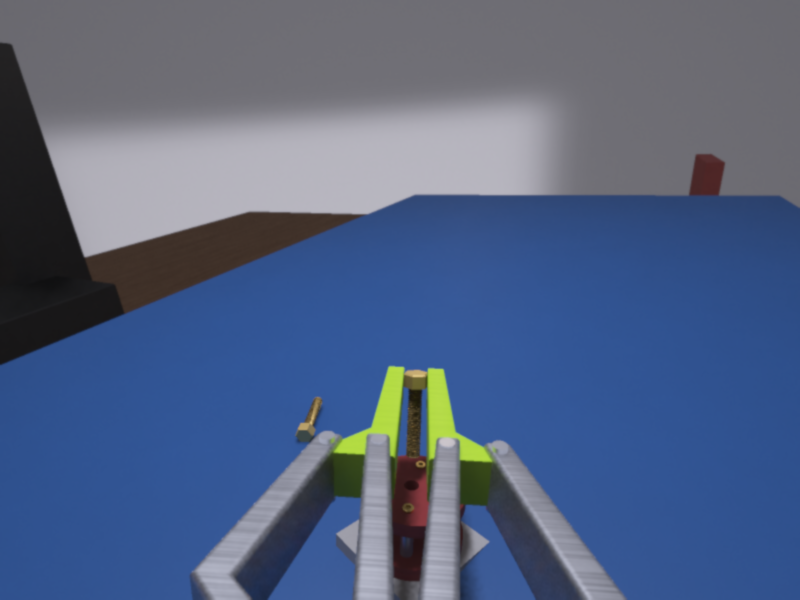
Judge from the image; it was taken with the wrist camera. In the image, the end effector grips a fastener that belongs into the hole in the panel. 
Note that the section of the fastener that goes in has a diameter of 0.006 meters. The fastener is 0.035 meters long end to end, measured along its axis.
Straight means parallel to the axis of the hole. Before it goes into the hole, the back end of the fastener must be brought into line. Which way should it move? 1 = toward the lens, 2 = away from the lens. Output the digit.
1

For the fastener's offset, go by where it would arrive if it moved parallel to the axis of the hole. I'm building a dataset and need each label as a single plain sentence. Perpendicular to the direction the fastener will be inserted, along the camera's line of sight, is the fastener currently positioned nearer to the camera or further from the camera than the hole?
It is positioned further from the camera.
